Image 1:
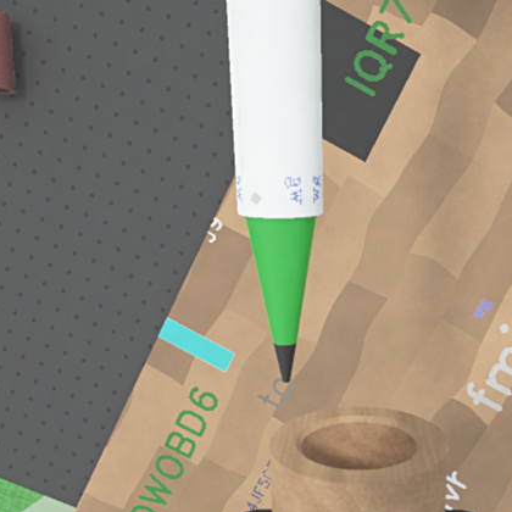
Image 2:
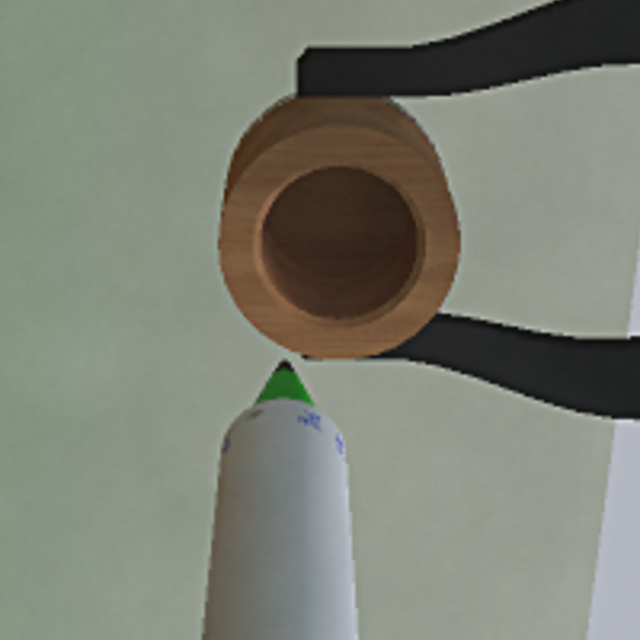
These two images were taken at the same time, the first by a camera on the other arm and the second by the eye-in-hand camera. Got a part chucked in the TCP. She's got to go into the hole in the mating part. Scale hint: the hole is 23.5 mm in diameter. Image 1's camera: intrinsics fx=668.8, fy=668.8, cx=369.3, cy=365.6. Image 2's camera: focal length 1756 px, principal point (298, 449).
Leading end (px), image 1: (286, 381)
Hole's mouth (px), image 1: (359, 440)
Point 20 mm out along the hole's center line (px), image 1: (359, 345)
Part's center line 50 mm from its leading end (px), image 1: (278, 125)
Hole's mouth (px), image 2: (339, 246)
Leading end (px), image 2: (284, 364)
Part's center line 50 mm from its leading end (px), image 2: (282, 508)
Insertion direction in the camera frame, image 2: [0.00, -0.39, 0.92]
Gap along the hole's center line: 9.8 mm
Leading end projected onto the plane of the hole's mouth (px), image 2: (285, 342)
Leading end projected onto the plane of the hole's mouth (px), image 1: (287, 424)
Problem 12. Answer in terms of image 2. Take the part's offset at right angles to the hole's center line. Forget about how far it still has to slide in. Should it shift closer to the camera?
Yes
